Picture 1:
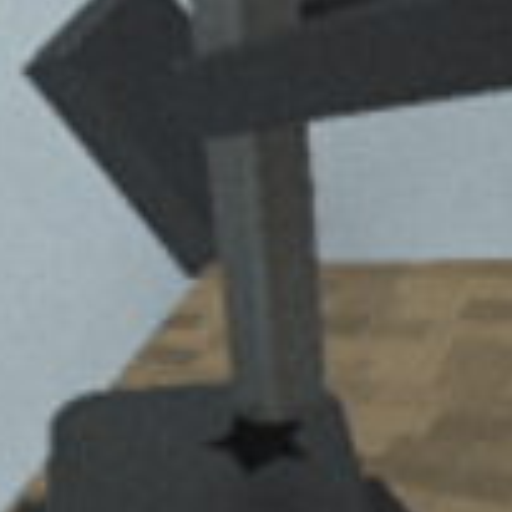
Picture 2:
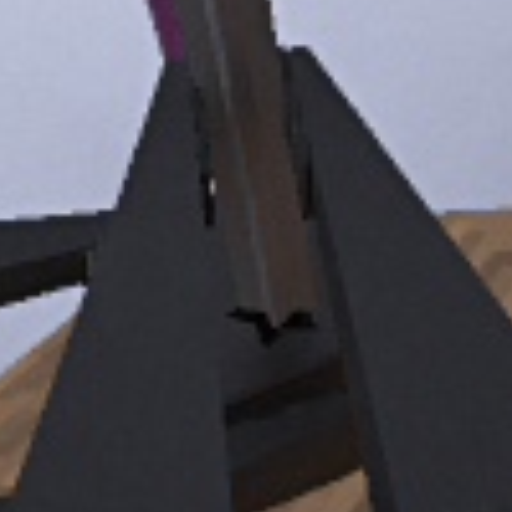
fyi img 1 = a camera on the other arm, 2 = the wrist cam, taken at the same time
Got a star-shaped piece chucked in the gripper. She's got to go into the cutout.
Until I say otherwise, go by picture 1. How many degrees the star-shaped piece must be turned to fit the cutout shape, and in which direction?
7.7° clockwise
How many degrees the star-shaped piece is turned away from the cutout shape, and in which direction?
7.7° counterclockwise
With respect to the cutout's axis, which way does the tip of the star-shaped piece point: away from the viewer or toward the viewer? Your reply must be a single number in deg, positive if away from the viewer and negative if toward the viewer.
3.2
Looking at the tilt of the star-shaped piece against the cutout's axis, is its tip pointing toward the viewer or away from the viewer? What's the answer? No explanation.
Away
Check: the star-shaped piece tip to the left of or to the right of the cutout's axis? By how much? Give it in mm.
Right, 2 mm
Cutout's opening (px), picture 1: [259, 441]
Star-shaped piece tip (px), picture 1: [280, 398]
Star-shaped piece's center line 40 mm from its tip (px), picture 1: [249, 47]
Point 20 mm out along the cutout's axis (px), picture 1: [257, 278]
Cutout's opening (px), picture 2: [275, 309]
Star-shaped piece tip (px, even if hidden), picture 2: [280, 300]
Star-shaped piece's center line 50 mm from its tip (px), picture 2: [229, 23]
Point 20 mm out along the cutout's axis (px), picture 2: [269, 221]
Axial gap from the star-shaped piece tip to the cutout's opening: 5 mm
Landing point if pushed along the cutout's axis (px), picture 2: [281, 322]
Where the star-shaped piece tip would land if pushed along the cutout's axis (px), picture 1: [280, 440]
